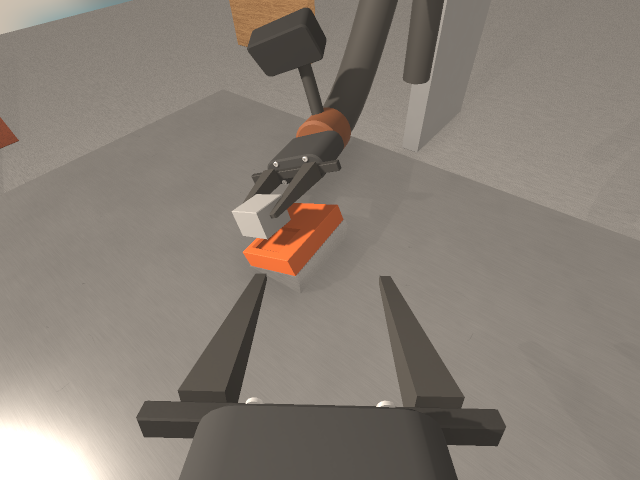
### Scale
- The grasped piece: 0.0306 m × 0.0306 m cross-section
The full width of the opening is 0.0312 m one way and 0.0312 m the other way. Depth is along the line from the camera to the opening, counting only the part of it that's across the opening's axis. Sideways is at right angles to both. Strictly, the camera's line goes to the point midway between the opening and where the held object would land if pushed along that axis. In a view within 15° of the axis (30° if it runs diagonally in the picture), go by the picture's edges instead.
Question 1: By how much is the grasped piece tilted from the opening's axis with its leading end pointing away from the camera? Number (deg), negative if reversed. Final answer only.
-3
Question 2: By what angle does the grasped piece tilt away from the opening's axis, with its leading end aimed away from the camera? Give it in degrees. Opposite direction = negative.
-3
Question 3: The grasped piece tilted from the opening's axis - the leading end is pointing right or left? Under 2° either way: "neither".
left
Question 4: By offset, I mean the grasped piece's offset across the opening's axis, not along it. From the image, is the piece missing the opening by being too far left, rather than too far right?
Yes
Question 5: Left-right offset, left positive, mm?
4.1 mm
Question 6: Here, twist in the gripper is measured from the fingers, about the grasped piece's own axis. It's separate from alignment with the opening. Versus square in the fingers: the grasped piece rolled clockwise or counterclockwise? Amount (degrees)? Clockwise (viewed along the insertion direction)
clockwise, 10°
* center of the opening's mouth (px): [277, 236]
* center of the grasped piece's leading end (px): [267, 228]
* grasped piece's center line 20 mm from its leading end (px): [258, 207]
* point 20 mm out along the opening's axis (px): [267, 218]
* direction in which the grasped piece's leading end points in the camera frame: [0.28, 0.82, 0.50]
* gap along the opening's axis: 13.2 mm
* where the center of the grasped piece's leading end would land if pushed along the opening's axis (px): [273, 240]
